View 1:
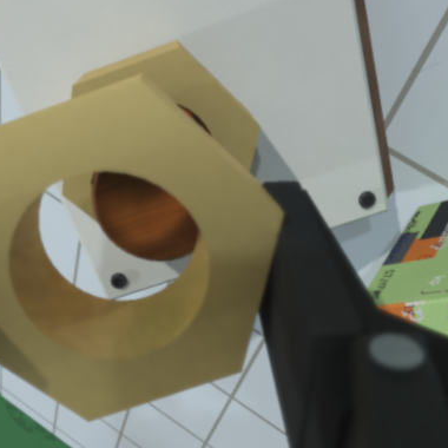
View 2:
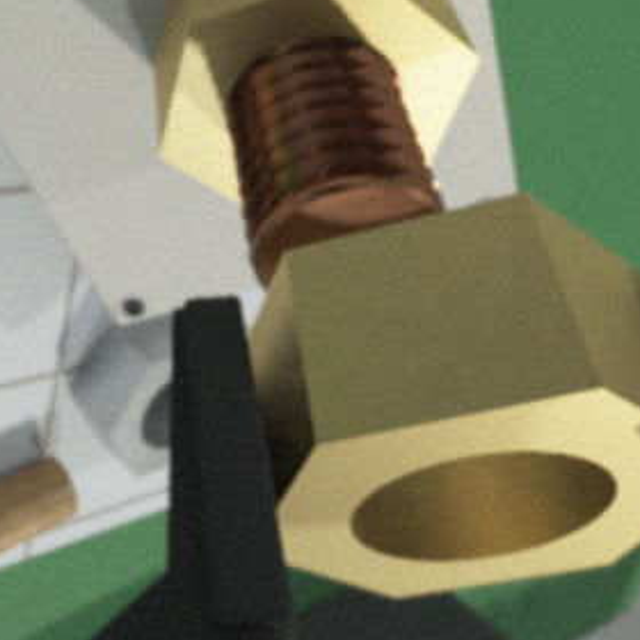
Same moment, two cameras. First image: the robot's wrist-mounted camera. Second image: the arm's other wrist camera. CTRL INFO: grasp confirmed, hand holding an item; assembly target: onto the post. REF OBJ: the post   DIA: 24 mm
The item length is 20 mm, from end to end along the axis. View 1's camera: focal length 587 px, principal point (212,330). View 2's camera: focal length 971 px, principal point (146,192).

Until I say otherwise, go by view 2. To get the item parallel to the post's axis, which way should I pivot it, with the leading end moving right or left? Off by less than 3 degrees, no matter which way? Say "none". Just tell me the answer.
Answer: none

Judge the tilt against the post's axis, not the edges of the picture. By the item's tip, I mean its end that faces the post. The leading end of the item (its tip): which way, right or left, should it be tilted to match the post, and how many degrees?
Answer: Left, 2°

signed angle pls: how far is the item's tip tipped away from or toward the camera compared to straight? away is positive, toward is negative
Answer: -4°
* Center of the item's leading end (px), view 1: (119,227)
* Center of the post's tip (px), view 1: (159,200)
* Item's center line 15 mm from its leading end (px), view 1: (113,258)
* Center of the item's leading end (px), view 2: (430,327)
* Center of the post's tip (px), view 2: (352,257)
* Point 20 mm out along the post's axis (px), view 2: (391,404)
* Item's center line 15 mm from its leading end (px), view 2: (466,457)
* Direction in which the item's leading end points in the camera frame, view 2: [-0.03, -0.75, 0.67]
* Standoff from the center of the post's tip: 11.2 mm
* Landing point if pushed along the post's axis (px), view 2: (405,250)
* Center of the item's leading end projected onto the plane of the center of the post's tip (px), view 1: (123,204)

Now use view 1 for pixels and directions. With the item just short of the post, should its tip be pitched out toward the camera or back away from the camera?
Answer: Out toward the camera

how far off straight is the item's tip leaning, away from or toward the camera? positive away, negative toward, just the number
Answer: +5°
